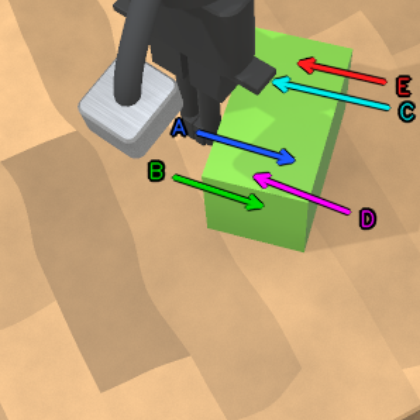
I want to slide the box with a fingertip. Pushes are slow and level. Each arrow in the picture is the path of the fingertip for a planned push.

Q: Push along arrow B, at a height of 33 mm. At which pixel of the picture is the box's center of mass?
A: [279, 139]

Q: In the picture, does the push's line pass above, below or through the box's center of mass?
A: Below it

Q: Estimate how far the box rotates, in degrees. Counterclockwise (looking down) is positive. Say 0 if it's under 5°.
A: 32
